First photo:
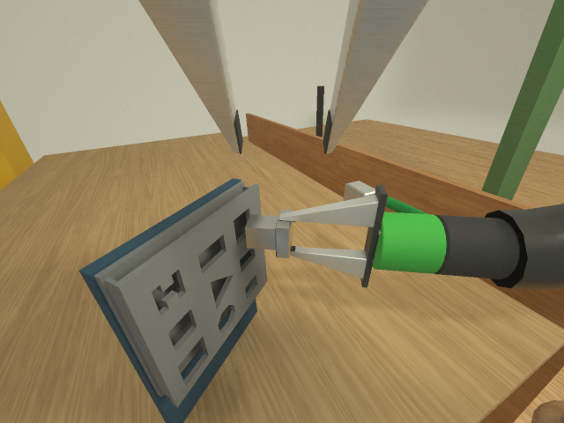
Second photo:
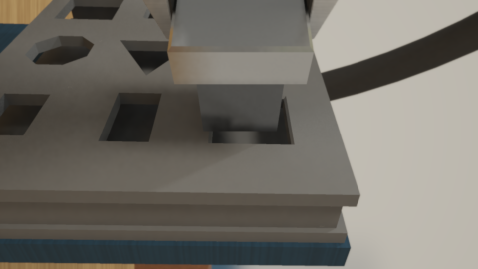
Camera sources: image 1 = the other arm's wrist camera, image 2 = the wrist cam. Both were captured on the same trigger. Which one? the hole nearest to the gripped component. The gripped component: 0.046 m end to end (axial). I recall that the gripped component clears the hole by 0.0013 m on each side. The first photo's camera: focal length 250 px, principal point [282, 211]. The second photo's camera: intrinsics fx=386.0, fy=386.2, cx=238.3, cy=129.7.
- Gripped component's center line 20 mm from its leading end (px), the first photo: [267, 232]
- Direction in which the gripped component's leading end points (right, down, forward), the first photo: [-0.99, -0.06, 0.12]
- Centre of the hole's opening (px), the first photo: [243, 225]
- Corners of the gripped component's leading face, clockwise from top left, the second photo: [206, 74], [273, 74], [276, 131], [203, 131]
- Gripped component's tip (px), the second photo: [240, 101]
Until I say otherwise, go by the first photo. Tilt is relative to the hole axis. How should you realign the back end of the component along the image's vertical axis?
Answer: Tilt it down
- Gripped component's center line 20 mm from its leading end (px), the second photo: [240, 64]
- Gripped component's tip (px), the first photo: [249, 230]
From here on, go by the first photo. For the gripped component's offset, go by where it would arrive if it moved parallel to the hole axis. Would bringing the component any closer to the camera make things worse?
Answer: No
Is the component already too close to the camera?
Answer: No
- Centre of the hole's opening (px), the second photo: [250, 117]
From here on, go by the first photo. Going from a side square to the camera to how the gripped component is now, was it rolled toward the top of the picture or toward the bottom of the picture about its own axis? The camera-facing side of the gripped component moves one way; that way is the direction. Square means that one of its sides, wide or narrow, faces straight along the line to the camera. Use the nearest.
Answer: Down
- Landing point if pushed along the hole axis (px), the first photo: [243, 229]
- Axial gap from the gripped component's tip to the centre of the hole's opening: 6.9 mm
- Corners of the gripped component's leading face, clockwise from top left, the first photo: [251, 214], [252, 233], [246, 248], [244, 227]
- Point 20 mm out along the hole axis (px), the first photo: [259, 229]
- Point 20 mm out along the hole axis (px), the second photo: [252, 72]
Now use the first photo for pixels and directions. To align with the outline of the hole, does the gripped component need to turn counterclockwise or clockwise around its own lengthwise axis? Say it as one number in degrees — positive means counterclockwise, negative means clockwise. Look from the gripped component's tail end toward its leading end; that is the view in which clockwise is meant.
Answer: 0
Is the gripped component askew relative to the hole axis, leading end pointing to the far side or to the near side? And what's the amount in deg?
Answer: 15° to the near side
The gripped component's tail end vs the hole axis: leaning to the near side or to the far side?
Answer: Far side
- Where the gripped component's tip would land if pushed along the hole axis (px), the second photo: [239, 116]
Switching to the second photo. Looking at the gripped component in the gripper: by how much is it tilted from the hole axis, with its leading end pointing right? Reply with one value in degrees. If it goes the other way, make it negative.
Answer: 1
